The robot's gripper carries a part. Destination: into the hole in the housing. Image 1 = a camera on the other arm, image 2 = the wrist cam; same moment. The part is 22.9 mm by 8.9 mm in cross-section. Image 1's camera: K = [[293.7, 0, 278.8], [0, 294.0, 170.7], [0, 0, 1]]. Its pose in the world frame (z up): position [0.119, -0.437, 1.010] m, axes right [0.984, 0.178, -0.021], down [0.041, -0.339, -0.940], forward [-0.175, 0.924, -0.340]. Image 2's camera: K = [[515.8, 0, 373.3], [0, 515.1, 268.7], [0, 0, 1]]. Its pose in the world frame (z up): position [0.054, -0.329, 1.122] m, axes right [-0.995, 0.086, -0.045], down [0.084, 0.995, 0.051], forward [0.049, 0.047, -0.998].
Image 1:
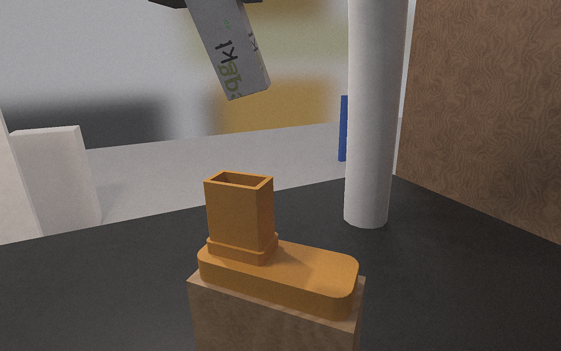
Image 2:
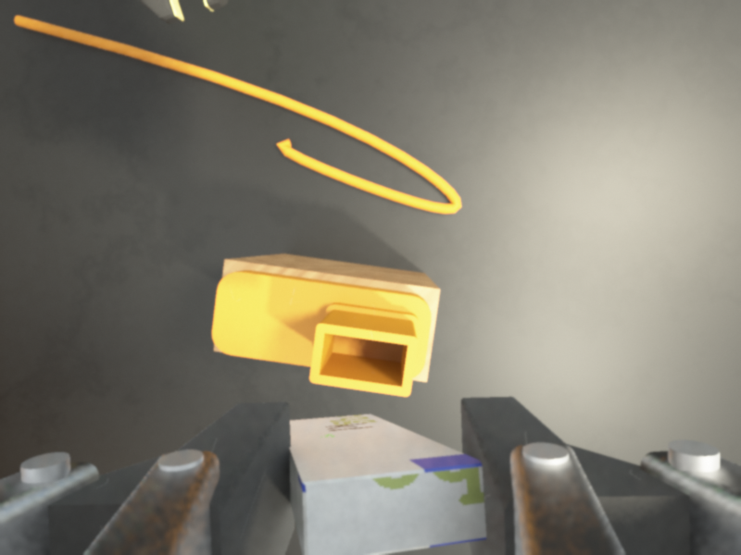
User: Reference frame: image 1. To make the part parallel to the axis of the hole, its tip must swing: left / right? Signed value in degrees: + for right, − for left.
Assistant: -19
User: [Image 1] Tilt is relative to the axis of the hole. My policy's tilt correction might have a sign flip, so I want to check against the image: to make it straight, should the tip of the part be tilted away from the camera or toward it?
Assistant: The tip should be tilted toward the camera.
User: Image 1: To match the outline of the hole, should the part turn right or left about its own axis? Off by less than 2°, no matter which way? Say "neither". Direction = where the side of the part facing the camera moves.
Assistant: left
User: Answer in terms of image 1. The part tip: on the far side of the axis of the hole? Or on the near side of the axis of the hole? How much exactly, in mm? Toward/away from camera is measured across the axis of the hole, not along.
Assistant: far side, 6 mm
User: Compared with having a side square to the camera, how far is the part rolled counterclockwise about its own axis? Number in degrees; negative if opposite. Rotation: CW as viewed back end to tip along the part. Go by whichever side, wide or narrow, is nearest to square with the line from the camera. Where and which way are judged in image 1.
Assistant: -21
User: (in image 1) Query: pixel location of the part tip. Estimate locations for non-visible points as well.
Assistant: [249, 92]
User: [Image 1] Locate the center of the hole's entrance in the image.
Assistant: [238, 178]
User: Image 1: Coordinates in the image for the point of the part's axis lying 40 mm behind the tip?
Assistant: [217, 11]
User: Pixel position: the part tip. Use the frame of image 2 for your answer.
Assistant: [326, 436]
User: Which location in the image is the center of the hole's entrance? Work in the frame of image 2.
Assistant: [363, 360]
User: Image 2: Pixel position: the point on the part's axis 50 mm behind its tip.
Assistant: [366, 476]
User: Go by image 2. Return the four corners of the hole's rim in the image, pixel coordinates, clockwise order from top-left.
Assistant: [324, 332], [408, 344], [402, 387], [319, 374]
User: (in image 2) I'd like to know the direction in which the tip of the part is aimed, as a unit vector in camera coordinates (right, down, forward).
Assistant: [-0.21, 0.18, 0.96]
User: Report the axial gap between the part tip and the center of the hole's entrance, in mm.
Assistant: 46 mm
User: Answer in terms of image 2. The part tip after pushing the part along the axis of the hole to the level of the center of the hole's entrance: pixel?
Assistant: [344, 385]
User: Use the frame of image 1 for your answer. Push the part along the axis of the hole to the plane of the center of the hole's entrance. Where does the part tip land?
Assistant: [254, 174]
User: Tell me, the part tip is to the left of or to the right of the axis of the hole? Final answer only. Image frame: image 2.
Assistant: left
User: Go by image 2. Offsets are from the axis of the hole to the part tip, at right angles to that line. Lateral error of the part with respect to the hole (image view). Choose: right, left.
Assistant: Left
